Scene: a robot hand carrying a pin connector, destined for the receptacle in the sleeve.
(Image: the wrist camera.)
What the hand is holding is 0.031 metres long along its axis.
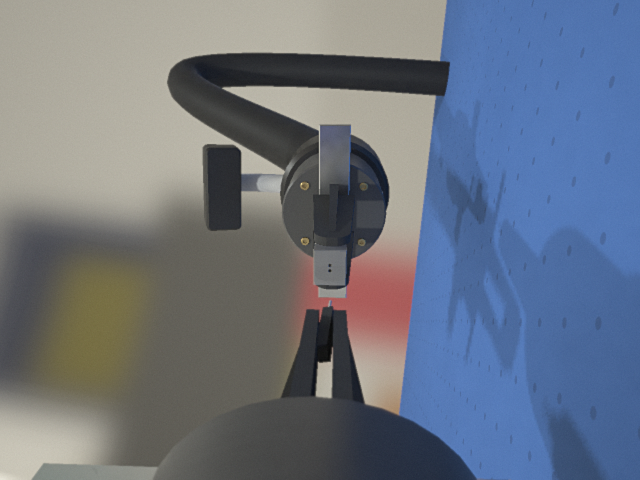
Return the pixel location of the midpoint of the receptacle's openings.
(330, 268)

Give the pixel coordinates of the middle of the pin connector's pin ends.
(331, 304)

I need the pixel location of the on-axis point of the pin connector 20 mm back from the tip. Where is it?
(326, 334)

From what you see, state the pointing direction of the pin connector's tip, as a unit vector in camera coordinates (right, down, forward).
[0.10, -0.34, 0.94]

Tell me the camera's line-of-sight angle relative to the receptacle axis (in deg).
23

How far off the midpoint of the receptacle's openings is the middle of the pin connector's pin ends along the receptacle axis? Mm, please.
37 mm

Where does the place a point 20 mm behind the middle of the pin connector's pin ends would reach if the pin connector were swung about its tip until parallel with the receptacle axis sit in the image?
(330, 334)

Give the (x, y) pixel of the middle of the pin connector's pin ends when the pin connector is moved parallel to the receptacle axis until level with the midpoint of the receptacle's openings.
(332, 263)

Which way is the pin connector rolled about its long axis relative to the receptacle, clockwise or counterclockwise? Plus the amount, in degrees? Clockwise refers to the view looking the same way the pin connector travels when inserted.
Unclear from this view: probably between 5° counterclockwise and 36° counterclockwise. A closer look or another angle would help.

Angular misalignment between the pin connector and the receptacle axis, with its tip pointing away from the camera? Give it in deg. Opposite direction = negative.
0

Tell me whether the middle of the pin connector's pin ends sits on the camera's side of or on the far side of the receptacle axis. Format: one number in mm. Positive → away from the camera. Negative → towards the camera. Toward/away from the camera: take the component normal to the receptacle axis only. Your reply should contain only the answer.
-2

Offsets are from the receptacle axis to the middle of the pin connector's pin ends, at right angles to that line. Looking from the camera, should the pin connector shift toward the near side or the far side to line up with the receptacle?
Far side

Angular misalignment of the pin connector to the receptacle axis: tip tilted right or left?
right

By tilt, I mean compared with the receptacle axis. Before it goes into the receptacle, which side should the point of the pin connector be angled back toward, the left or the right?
It should be angled back toward the left.

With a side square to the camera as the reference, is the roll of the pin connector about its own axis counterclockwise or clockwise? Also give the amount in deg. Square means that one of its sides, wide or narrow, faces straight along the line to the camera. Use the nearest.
Unclear from this view: somewhere between 10° counterclockwise and 41° counterclockwise. A closer look or another angle would help.

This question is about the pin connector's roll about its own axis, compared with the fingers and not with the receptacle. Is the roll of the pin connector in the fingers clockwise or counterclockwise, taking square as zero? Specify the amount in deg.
Hard to tell from this view: probably between 2° counterclockwise and 33° counterclockwise. I'd look again from closer, or from another side.

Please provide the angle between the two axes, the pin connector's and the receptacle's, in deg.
4
